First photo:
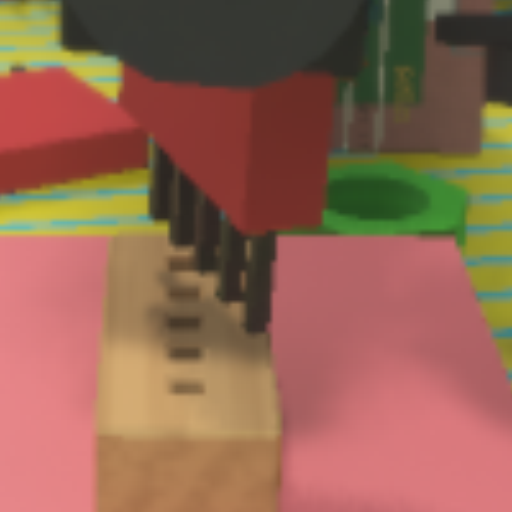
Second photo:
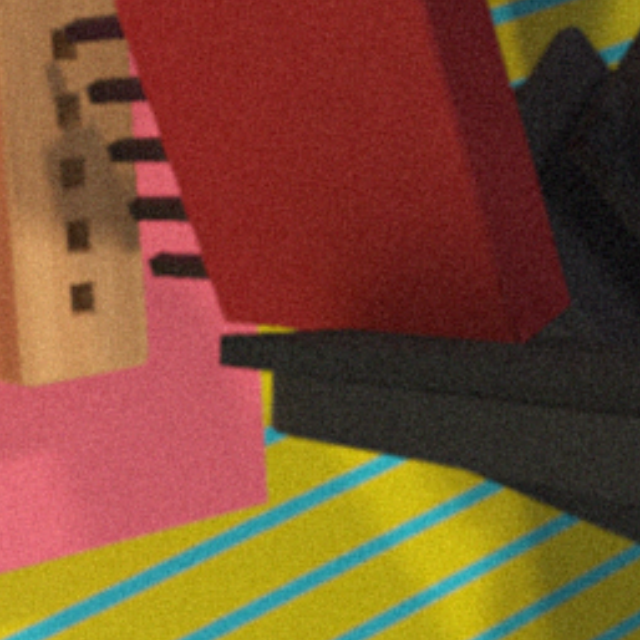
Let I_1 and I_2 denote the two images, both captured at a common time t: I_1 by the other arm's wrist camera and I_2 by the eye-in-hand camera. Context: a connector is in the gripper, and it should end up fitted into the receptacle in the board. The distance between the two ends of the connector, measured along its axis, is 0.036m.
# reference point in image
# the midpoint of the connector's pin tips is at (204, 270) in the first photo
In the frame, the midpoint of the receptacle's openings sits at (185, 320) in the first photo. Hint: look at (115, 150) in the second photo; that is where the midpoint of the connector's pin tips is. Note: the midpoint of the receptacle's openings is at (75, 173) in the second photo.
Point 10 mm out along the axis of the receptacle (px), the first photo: (186, 201)
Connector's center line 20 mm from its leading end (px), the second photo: (303, 147)
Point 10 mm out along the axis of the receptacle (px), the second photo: (154, 173)
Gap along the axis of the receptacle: 3.5 mm
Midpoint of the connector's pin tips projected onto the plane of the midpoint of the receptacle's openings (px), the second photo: (88, 151)
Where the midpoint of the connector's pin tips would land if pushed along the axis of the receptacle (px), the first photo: (203, 310)

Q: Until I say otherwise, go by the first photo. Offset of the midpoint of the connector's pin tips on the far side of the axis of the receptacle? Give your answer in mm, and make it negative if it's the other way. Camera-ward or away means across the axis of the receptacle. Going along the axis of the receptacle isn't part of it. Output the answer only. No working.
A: 1.7

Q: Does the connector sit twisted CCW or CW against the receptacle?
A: It sits twisted 20° CCW.

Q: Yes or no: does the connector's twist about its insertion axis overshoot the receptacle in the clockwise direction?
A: No

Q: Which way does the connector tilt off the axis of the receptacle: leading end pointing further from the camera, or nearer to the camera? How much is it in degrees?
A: 0°

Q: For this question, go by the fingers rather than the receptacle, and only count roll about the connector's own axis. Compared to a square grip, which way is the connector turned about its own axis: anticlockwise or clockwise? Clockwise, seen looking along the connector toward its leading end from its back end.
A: Anticlockwise

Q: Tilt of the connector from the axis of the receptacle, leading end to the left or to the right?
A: Left

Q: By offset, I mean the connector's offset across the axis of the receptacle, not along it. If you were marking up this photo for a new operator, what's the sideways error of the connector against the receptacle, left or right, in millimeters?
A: Right, 1.4 mm

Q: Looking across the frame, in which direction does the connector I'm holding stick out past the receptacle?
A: To the right.

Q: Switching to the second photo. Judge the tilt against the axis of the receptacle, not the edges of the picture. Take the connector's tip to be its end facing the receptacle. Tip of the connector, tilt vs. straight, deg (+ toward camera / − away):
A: 3°

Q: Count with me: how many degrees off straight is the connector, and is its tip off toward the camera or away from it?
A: 3 degrees, toward the camera.
